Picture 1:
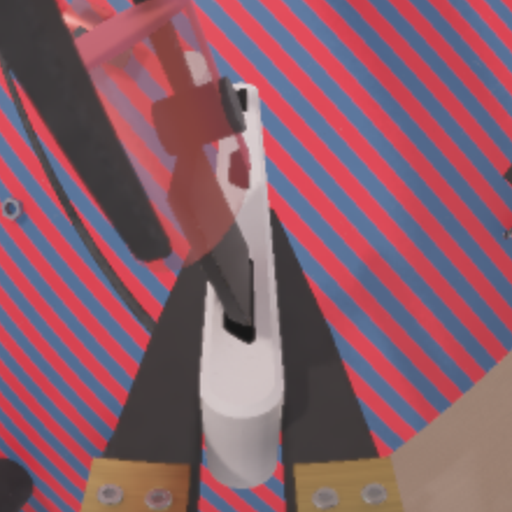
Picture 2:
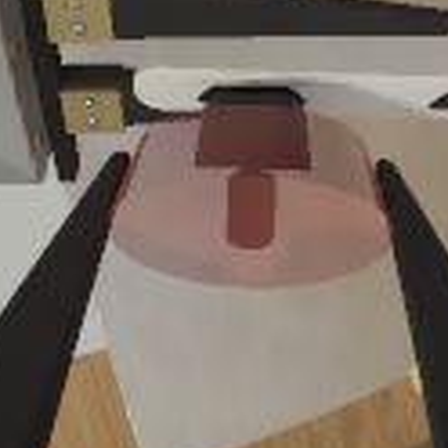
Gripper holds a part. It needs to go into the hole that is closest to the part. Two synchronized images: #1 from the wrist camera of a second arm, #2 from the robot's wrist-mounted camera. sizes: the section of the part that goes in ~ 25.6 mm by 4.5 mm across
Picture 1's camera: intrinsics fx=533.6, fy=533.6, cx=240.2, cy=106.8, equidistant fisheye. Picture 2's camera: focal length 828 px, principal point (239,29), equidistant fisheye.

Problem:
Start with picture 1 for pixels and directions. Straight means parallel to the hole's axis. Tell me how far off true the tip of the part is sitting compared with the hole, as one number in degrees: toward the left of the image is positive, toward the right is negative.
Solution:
-20°
